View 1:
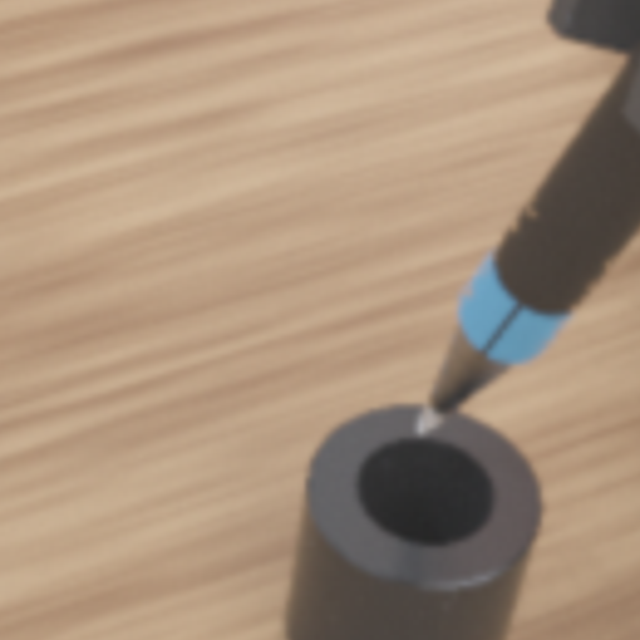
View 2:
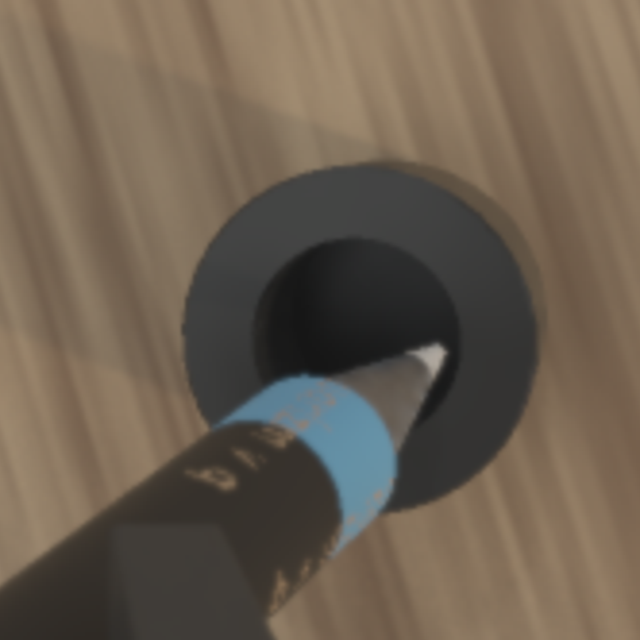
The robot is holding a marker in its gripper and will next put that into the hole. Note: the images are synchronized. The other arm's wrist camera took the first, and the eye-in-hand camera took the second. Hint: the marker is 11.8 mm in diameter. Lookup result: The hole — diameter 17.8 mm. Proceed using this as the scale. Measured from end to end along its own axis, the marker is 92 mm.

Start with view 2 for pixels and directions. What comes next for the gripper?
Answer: Swing the marker's rear end 14 degrees right and 10 degrees up in the image, pivoting on its leading end. Shift the marker 7.1 mm left. Then guide it straight in.
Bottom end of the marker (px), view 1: (420, 430)
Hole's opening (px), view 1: (425, 490)
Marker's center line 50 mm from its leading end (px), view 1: (583, 215)
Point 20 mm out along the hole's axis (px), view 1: (449, 382)
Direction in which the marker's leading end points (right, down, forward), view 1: [-0.24, 0.51, 0.82]
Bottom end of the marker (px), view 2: (437, 352)
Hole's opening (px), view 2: (355, 341)
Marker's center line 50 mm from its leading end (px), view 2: (187, 564)
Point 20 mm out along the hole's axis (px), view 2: (325, 366)
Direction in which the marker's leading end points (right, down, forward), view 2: [0.52, -0.20, 0.83]
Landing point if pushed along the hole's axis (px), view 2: (440, 348)
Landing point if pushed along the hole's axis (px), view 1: (417, 447)
